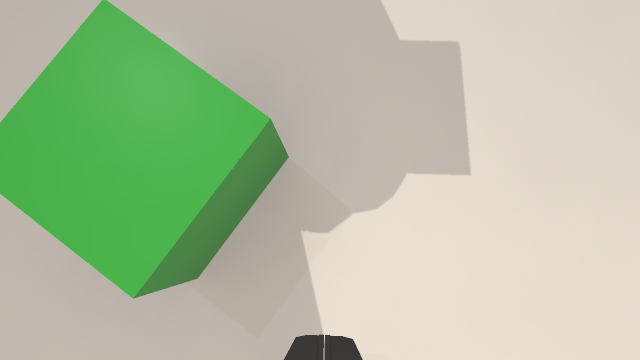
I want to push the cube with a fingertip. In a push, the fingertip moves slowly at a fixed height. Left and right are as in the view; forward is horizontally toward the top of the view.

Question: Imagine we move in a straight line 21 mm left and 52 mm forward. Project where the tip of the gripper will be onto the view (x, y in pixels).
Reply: (239, 120)

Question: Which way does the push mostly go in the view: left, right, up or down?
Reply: up

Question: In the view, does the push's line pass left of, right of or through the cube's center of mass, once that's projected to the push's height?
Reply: Right of it

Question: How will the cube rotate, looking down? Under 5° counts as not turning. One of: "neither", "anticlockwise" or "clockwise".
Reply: anticlockwise

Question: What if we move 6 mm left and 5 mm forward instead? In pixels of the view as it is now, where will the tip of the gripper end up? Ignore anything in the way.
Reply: (297, 321)
